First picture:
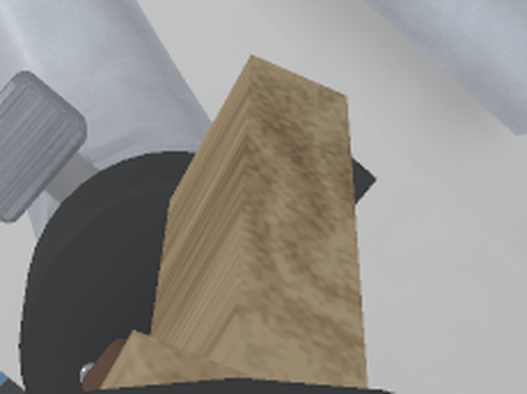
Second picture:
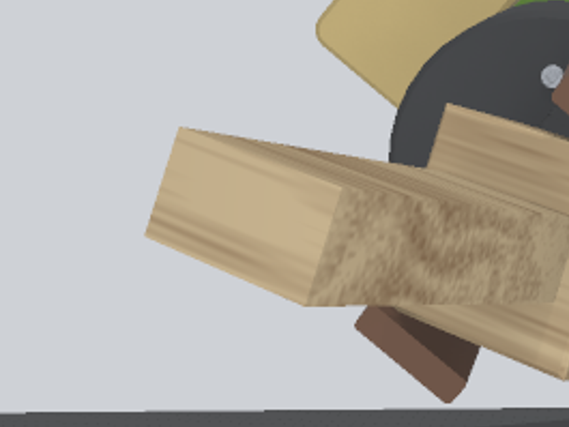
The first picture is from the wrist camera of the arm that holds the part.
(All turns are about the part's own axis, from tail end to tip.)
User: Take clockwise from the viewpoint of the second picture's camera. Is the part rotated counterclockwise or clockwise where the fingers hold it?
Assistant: counterclockwise

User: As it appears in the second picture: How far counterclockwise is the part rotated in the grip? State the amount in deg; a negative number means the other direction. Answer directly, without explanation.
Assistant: 25

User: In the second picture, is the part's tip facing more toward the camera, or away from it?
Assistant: toward

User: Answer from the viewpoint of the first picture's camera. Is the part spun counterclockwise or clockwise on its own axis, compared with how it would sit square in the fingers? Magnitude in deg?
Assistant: clockwise, 25°
